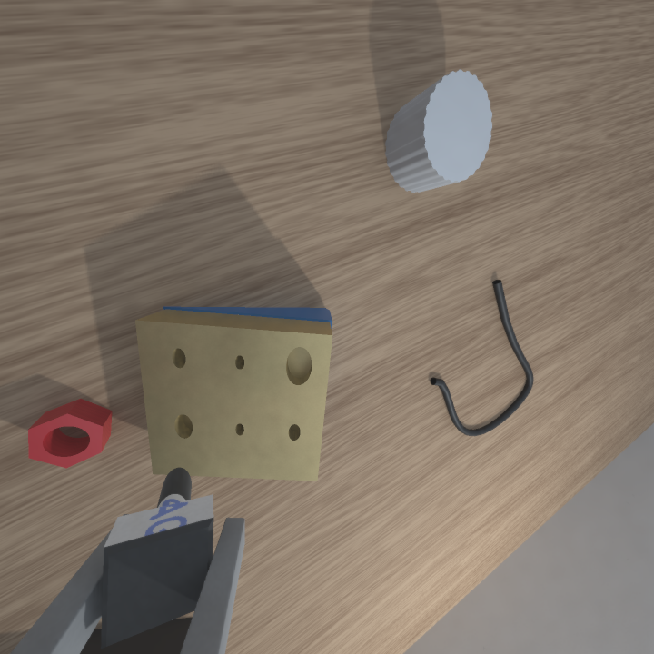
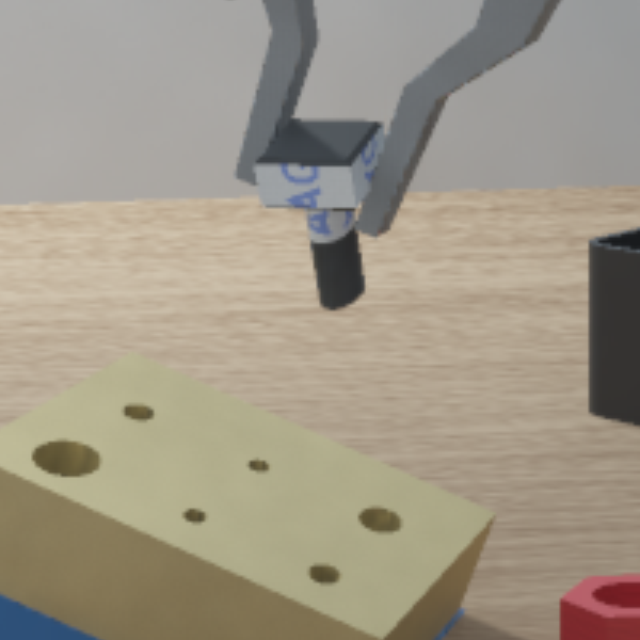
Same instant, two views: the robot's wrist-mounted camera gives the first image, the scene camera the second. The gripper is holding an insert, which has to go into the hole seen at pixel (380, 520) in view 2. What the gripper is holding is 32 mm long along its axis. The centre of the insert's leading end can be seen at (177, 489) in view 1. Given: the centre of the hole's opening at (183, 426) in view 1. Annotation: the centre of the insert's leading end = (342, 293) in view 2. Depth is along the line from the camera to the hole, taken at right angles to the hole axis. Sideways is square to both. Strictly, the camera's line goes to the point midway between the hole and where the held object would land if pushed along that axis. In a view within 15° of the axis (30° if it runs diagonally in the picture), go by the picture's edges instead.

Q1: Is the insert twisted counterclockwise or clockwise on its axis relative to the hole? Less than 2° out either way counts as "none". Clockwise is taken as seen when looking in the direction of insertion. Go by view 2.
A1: none
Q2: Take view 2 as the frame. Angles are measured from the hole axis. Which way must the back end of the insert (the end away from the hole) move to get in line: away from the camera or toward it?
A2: Away from the camera
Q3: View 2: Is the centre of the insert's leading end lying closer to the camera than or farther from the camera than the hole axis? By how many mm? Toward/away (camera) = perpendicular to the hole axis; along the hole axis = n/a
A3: 7.6 mm closer
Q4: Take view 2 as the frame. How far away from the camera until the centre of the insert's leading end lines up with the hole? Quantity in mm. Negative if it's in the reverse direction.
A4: 7.6
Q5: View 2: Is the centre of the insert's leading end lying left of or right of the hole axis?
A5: Left
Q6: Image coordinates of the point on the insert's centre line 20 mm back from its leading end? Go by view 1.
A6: (168, 537)
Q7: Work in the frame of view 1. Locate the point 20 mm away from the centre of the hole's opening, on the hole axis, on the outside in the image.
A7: (159, 458)
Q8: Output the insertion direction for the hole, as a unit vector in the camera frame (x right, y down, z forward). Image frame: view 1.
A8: [-0.04, -0.27, 0.96]
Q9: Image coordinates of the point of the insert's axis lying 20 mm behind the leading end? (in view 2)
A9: (327, 197)
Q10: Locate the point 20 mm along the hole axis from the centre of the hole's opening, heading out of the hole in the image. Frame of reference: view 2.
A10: (413, 430)
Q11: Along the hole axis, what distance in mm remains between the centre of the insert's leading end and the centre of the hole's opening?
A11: 43.7 mm
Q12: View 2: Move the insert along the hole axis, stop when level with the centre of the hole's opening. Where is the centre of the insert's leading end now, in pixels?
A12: (270, 495)
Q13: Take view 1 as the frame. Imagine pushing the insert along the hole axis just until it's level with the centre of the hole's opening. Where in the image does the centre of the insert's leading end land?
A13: (225, 407)
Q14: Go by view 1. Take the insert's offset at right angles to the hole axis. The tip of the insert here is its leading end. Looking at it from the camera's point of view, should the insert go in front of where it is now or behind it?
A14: behind
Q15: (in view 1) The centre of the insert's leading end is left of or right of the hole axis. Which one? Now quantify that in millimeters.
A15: 11.1 mm right
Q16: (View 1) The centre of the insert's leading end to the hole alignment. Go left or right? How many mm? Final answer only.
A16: 11.1 mm left
